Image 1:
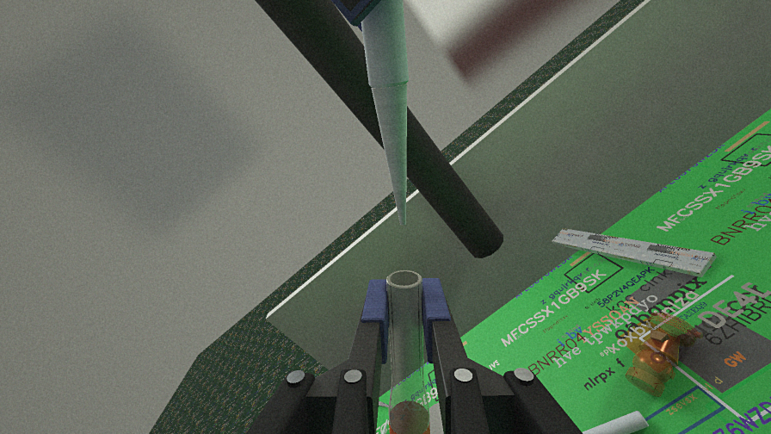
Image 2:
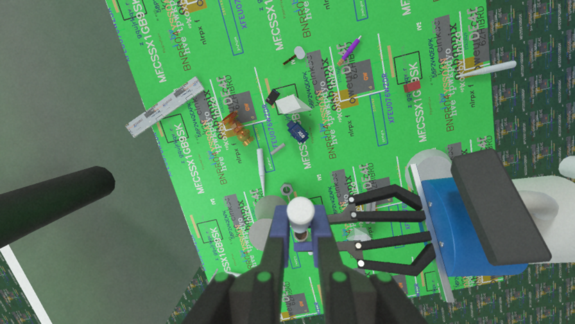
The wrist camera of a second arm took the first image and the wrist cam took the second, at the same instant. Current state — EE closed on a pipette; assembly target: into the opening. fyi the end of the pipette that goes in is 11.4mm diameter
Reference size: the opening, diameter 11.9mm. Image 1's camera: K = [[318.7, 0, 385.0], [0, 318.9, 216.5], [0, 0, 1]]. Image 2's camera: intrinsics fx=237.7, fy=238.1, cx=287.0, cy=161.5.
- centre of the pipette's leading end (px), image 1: (403, 223)
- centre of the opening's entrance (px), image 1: (404, 278)
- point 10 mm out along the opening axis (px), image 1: (403, 256)
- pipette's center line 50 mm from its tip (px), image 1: (389, 84)
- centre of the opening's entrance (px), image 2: (300, 233)
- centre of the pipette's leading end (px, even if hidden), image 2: (299, 229)
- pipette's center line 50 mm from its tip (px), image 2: (299, 223)
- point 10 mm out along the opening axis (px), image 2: (299, 232)
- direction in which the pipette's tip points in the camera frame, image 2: [0.04, 0.35, 0.94]
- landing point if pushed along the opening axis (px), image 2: (302, 233)
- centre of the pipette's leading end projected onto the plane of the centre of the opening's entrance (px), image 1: (405, 280)
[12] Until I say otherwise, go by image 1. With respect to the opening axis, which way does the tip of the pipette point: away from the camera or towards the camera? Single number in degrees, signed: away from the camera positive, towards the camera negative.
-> +8
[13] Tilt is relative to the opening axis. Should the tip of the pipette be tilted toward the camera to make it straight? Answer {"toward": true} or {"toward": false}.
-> {"toward": true}
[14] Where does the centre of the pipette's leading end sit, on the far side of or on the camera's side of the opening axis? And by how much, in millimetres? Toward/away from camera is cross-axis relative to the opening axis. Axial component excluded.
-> camera's side, 1.6 mm
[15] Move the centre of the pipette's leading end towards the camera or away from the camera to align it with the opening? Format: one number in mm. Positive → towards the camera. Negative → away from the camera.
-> -1.6
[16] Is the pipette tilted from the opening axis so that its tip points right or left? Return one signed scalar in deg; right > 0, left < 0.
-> +3
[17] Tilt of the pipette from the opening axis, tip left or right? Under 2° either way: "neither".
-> right
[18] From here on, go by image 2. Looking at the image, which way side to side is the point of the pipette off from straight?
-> Left
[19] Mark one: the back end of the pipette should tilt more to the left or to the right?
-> left
